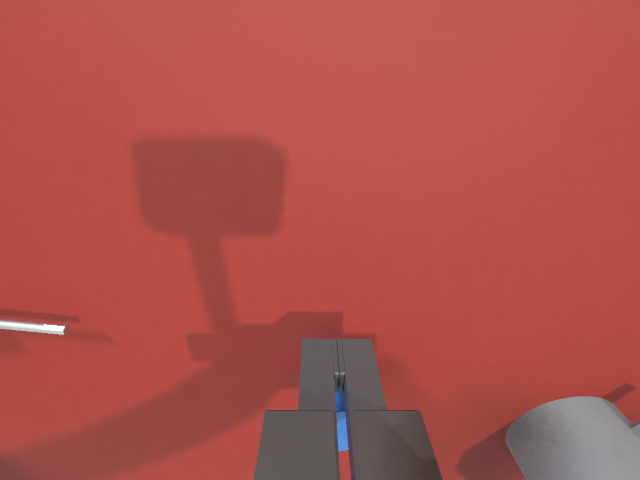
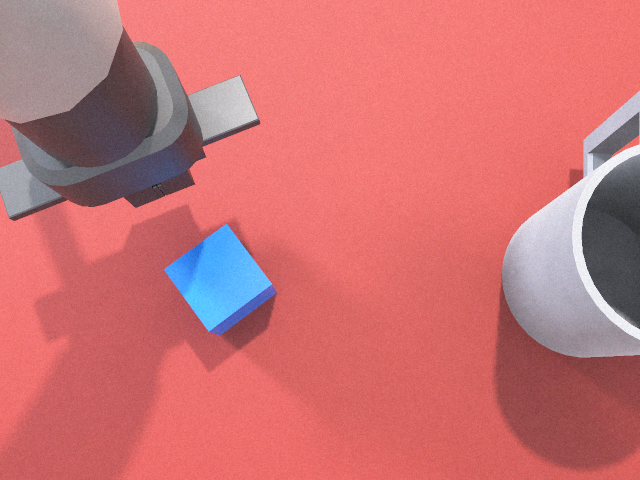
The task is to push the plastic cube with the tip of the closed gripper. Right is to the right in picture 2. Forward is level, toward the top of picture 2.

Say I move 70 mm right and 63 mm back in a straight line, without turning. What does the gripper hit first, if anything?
The plastic cube
